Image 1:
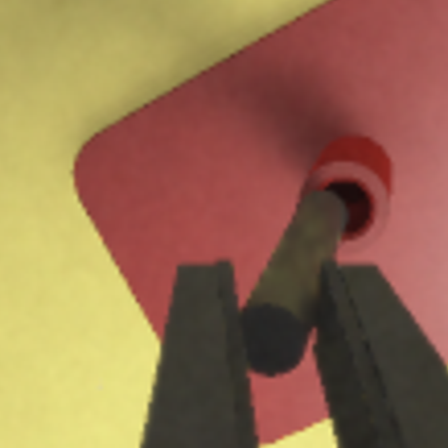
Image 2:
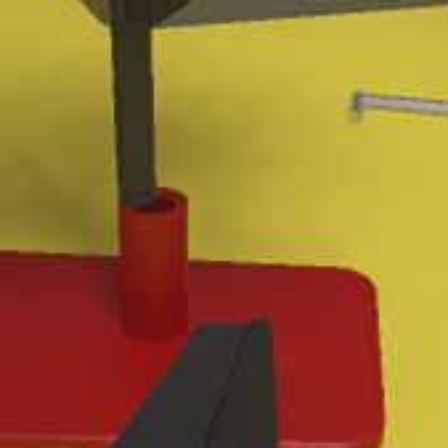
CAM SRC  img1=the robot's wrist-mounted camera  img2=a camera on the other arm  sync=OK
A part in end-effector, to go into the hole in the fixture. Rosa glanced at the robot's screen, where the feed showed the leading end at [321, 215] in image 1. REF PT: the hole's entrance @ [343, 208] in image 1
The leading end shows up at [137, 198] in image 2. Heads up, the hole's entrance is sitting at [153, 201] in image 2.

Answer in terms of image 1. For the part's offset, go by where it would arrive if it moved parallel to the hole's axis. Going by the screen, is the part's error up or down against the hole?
The error is down on the screen.
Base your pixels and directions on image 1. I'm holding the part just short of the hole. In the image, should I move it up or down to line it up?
up
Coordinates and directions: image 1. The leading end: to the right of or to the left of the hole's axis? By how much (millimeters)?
Left, 3 mm
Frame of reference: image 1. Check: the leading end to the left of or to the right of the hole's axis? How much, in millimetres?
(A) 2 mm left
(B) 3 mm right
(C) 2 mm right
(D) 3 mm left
D
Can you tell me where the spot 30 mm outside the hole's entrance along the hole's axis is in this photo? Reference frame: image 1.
[327, 255]
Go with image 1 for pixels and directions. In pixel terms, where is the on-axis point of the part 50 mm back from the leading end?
[279, 314]
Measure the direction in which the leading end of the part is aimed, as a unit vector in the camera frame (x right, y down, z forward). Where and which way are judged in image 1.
[0.26, -0.24, 0.94]
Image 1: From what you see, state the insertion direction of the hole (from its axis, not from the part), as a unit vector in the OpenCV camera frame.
[0.25, -0.23, 0.94]
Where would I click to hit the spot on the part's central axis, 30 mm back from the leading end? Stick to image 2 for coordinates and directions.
[132, 71]
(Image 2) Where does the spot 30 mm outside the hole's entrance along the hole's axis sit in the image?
[151, 74]
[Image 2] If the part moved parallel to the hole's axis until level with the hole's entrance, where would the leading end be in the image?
[137, 199]
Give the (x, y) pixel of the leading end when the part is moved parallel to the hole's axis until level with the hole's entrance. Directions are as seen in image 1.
[321, 214]
